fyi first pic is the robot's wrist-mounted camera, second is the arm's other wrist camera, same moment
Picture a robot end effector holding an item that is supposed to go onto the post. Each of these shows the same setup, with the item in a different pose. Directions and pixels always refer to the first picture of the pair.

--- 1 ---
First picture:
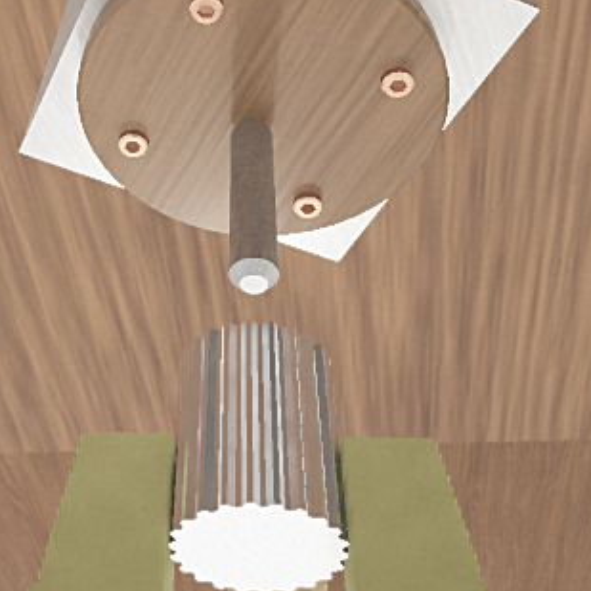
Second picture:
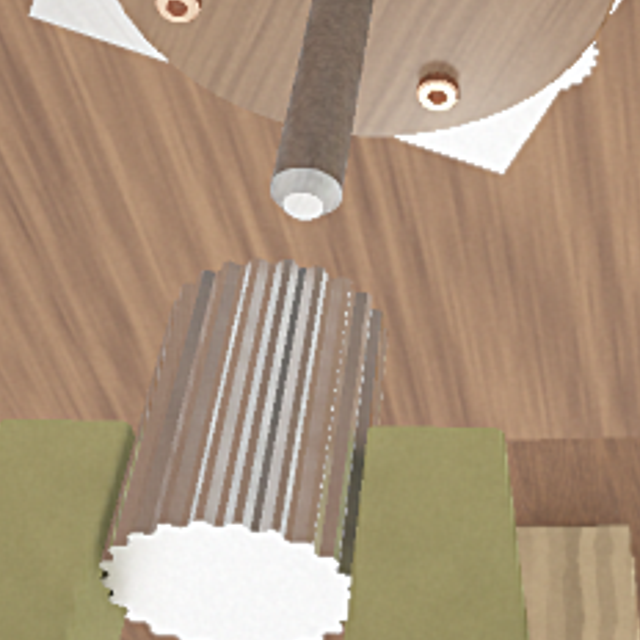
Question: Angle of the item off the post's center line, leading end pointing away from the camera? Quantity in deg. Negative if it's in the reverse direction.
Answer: 0
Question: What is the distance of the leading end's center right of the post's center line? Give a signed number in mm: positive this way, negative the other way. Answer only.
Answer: 0
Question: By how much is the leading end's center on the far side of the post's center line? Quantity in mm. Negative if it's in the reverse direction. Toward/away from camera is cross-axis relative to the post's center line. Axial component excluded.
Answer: 0
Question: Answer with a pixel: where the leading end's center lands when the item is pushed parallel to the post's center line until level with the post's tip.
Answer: (254, 284)
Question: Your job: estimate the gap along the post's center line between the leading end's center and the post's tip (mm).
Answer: 12

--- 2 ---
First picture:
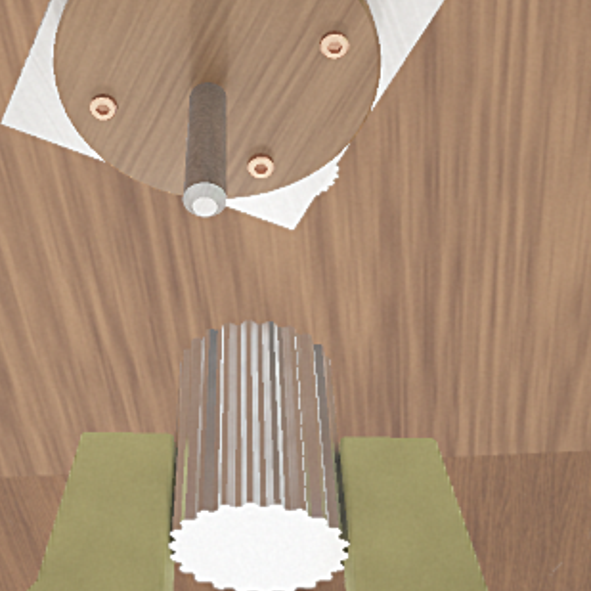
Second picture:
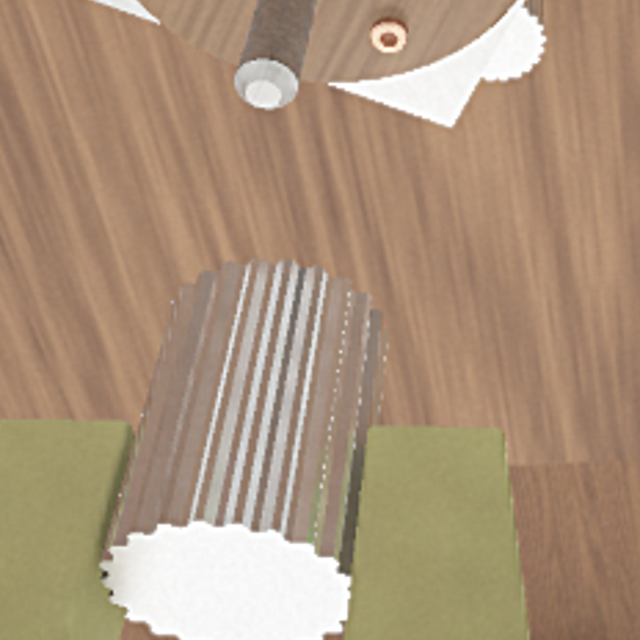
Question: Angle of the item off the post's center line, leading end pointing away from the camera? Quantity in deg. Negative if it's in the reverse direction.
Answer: -5
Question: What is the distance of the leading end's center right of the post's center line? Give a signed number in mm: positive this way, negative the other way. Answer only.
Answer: 7
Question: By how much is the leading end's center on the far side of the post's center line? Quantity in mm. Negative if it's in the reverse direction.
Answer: -1
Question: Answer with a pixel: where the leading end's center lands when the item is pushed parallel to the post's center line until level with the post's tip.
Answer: (249, 203)
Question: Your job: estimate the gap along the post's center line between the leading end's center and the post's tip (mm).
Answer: 28

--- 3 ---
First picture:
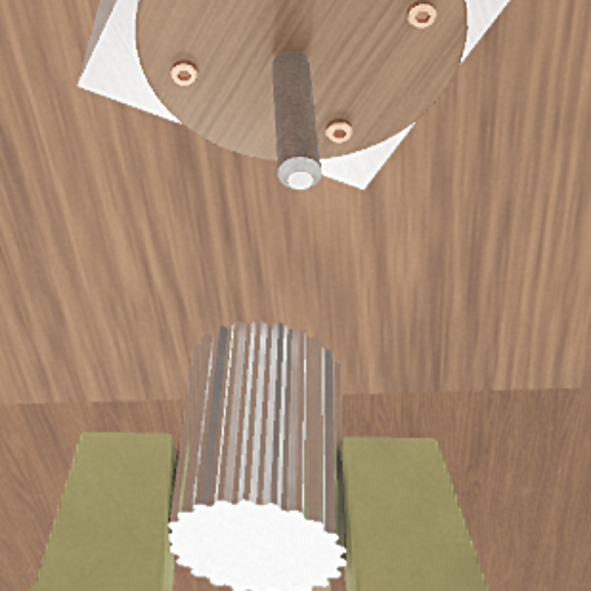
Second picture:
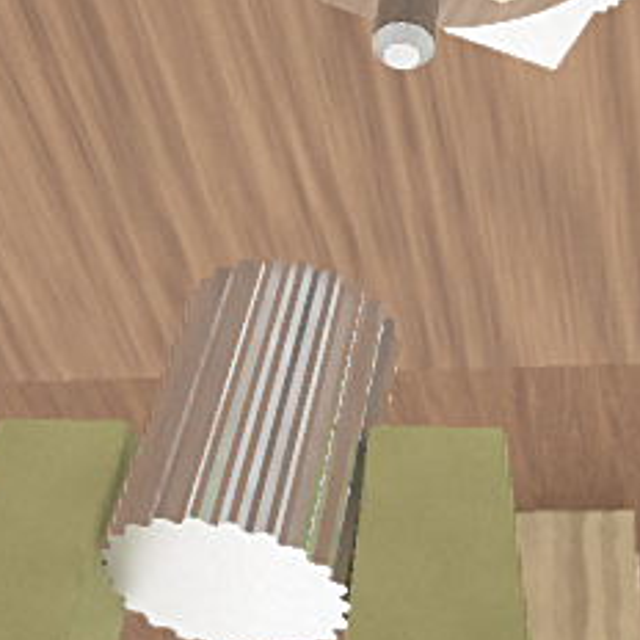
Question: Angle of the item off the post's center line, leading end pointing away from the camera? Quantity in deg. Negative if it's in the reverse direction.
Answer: 1
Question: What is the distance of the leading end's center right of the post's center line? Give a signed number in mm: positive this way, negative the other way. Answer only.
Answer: -6
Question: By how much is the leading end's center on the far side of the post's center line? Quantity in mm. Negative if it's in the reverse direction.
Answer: -1
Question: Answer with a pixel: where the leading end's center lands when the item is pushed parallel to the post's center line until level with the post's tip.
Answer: (260, 178)
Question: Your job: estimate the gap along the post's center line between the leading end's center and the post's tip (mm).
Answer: 31
